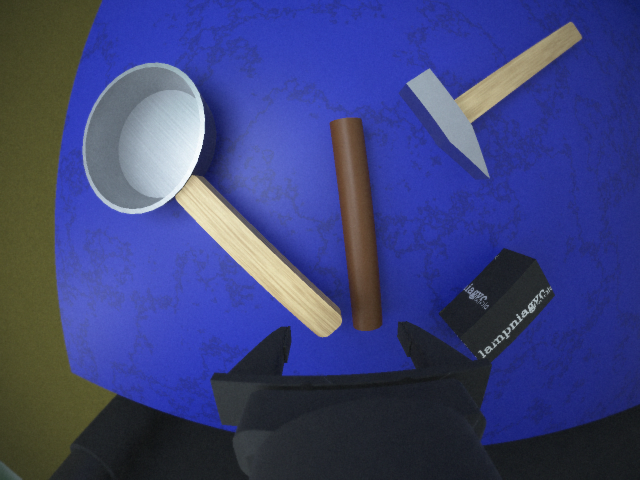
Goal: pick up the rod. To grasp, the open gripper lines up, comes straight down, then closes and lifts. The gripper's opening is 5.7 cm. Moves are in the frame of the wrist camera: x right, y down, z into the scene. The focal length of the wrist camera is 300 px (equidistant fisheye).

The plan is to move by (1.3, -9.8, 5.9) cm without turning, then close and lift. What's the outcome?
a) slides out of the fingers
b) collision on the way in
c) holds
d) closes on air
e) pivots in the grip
c

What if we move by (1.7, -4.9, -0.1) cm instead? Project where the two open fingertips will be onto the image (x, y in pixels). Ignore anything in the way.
(322, 240) and (430, 237)

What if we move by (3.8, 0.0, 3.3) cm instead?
(356, 317) and (439, 311)
